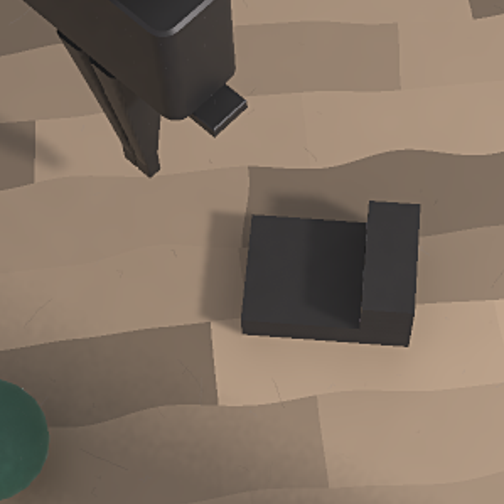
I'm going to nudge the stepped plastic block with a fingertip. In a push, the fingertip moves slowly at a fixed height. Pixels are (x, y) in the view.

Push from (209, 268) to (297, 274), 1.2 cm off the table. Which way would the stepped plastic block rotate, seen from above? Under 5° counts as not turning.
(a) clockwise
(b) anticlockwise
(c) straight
c
